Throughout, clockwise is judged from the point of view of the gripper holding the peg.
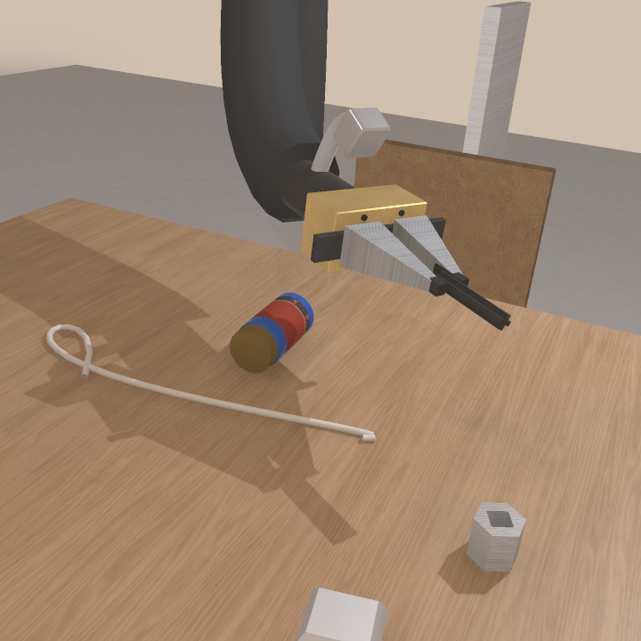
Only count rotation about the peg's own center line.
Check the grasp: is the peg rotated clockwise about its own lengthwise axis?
no
